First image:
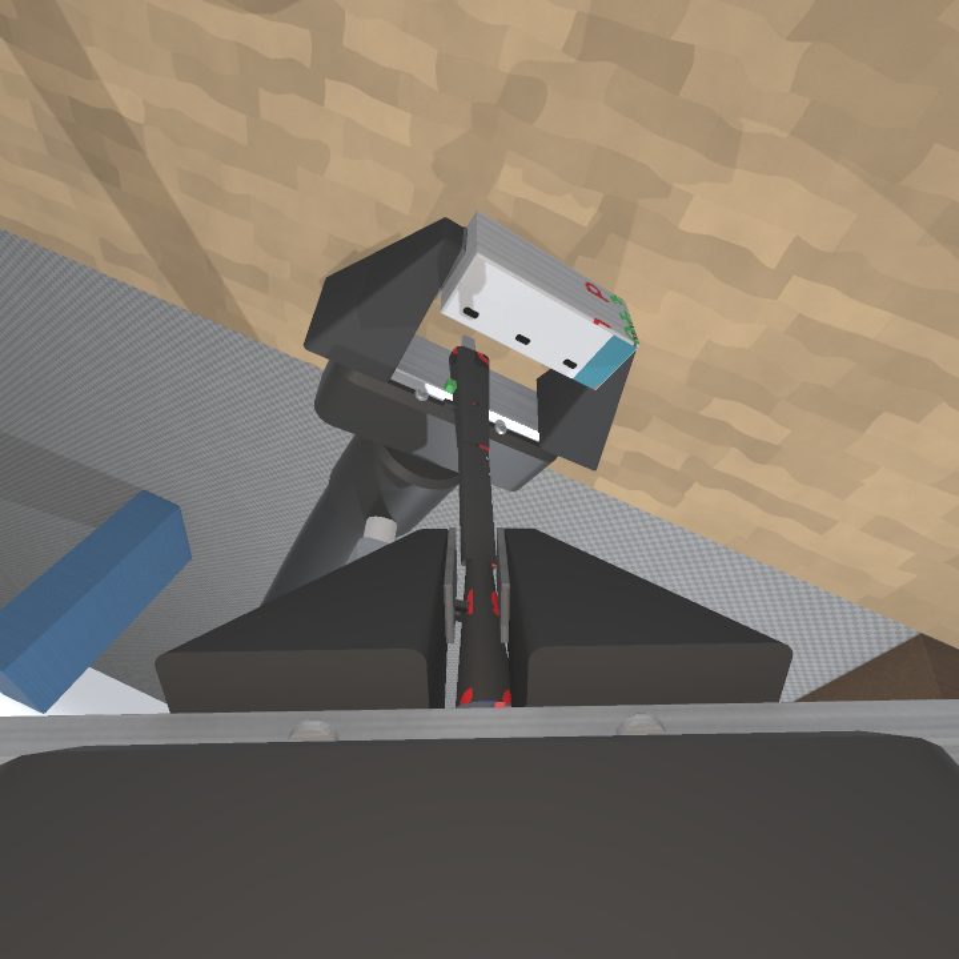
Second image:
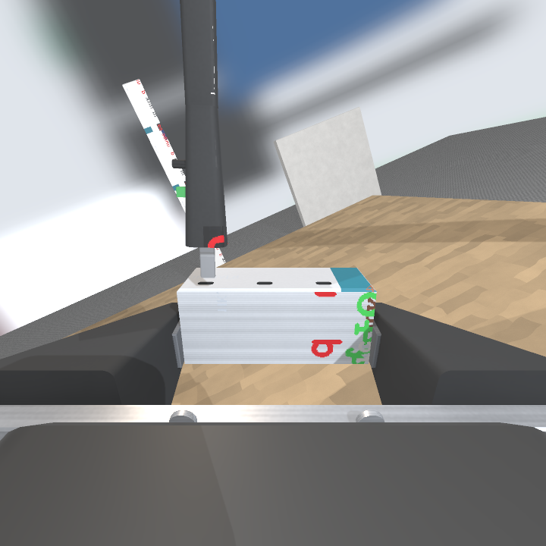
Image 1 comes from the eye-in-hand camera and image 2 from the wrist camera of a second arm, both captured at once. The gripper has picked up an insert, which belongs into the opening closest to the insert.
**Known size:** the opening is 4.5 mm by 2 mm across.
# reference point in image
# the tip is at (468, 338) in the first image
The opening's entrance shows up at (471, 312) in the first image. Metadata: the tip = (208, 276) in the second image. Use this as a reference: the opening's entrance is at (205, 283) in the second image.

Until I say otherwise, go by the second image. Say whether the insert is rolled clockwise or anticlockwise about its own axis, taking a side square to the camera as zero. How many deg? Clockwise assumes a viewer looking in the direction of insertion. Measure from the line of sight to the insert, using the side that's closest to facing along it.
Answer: Can't tell exactly from this view: probably between 22° clockwise and 10° anticlockwise. I'd look again from closer, or from another side.
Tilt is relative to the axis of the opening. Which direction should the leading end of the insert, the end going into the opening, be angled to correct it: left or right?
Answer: right
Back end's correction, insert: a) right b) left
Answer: b
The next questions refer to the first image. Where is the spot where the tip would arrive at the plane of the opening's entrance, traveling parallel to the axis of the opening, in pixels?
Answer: (468, 330)
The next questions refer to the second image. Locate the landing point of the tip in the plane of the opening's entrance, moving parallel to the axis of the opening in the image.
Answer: (209, 290)
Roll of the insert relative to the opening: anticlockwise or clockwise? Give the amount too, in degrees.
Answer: Anticlockwise, 3°
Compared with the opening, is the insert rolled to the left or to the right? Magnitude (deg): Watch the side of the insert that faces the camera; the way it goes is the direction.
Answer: Right, 3°
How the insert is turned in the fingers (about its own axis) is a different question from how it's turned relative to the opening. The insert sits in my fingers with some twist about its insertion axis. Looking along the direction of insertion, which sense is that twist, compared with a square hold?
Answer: Clockwise
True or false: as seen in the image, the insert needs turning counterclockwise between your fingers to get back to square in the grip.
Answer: True
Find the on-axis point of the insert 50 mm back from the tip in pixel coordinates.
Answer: (200, 77)
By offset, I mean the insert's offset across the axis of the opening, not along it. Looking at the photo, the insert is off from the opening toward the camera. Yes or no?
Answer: Yes
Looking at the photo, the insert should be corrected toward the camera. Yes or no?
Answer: No
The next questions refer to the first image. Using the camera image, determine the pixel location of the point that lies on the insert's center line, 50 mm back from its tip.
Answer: (474, 470)
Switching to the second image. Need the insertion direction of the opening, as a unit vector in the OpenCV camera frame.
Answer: [0.00, 0.95, 0.31]
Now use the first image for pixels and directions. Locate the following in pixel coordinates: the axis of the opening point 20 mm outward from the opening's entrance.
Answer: (471, 355)
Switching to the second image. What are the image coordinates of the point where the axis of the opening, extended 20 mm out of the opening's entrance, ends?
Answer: (200, 218)
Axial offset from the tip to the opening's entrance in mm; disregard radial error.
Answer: 4.1 mm
